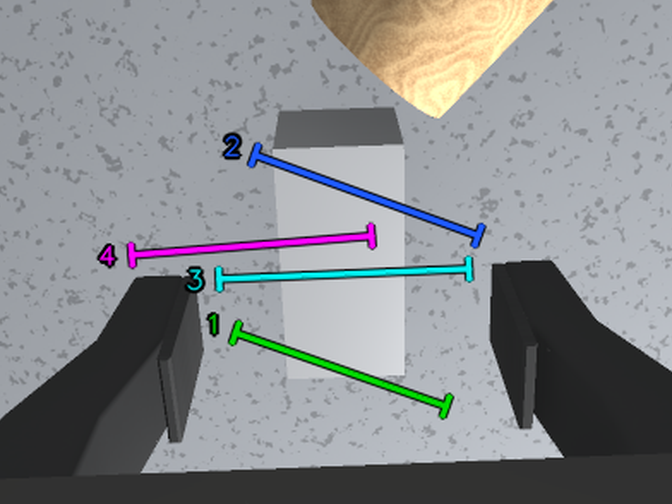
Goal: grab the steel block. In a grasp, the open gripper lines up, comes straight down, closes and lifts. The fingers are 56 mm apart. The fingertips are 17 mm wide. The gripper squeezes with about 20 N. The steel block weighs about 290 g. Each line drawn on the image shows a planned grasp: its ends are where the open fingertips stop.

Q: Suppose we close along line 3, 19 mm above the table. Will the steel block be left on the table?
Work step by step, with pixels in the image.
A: Open fingertips: [219, 279] and [468, 268]
Way in: clear.
The fingers overlap it by 6 mm from their tips.
Width at the pads: 26 mm
Once gripped, the pads press on it head-on.
Weight: about 290 g
Center of mass: [341, 241], 5 mm horizontally from the middle of where it's gripped
The pads can hold that.
Answer: No
